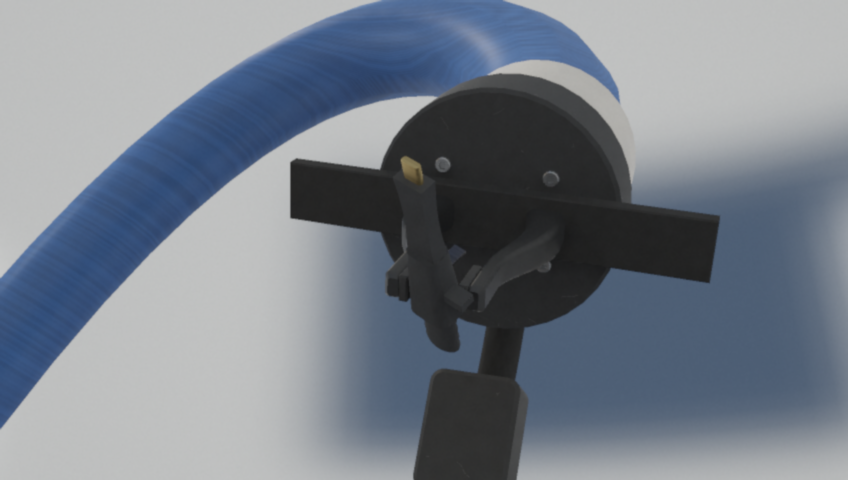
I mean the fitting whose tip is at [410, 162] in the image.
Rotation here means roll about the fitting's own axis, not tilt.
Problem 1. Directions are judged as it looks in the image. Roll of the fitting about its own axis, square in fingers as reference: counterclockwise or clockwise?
Clockwise
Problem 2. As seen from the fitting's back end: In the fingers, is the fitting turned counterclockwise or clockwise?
Counterclockwise
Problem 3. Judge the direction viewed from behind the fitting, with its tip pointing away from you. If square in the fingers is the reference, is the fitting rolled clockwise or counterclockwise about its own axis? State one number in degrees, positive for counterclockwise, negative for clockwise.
+25
